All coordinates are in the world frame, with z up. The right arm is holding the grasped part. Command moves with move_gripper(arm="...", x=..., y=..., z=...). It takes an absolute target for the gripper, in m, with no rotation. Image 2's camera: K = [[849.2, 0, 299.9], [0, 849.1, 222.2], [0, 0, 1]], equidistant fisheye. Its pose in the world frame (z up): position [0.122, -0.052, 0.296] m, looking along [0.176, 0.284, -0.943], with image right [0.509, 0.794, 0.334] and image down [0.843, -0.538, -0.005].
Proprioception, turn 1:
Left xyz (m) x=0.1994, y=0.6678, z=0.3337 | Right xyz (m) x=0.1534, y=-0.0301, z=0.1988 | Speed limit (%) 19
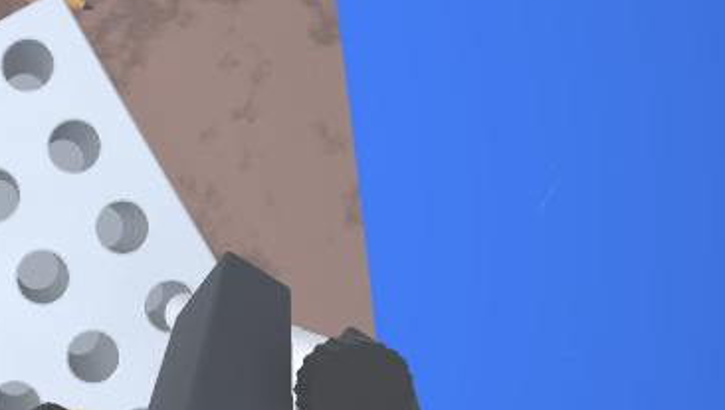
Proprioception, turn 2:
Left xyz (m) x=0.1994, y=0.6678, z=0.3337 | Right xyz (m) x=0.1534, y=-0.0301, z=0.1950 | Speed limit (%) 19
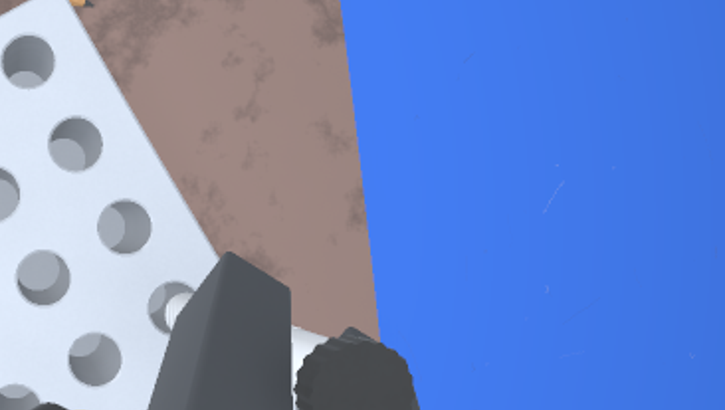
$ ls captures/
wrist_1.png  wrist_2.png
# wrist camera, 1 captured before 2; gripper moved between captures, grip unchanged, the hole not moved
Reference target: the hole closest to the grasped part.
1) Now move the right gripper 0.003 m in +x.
move_gripper(arm="right", x=0.1564, y=-0.0301, z=0.1950)
